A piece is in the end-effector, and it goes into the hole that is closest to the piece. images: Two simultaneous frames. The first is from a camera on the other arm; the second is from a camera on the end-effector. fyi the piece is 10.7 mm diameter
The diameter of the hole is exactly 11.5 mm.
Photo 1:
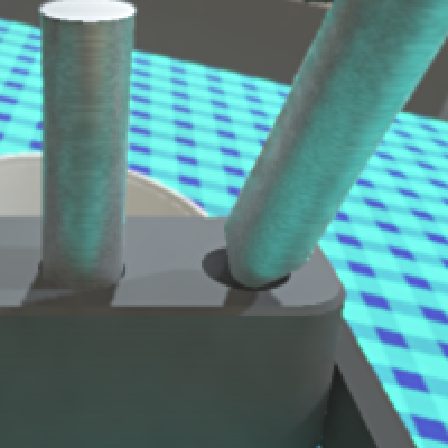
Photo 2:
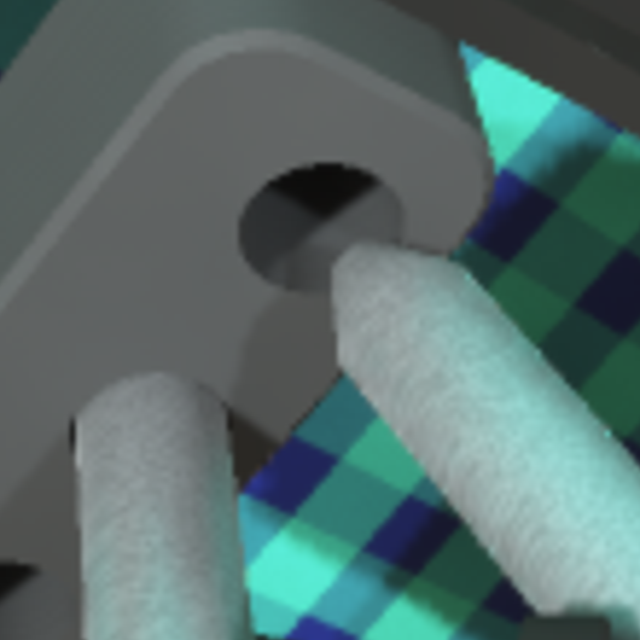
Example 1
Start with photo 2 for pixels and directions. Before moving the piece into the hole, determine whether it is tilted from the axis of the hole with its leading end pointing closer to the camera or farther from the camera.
closer
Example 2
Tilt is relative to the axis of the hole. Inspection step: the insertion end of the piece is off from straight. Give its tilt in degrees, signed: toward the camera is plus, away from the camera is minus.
5°
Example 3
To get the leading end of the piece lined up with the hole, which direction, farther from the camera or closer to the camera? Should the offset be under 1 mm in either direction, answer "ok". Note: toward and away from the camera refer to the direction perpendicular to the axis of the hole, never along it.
closer
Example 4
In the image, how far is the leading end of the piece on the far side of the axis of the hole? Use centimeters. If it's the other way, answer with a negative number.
+0.29
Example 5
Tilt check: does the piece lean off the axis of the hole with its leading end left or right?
left
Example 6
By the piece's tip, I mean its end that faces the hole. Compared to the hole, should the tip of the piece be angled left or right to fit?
Right.
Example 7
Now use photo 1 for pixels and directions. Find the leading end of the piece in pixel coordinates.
(248, 272)
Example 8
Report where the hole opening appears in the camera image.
(245, 267)
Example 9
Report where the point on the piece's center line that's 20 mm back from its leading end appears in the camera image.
(311, 157)
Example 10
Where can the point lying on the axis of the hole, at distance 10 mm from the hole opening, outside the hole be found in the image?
(253, 199)
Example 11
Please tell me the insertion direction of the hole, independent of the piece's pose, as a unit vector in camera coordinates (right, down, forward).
[0.00, 0.91, 0.42]
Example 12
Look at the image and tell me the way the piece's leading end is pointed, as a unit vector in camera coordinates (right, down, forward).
[-0.18, 0.71, 0.68]
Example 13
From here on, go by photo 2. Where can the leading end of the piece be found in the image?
(361, 267)
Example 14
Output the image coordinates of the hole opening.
(322, 229)
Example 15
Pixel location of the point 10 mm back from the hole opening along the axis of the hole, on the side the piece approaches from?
(340, 323)
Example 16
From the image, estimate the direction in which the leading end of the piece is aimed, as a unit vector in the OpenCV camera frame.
[-0.59, -0.59, 0.55]
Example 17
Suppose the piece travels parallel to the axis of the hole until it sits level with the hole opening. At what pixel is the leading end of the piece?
(359, 255)
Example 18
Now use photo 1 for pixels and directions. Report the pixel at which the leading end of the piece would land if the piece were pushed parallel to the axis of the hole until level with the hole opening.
(247, 281)
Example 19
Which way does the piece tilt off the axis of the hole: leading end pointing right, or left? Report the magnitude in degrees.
15° left
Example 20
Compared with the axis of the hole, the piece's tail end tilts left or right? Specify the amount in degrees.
15° right
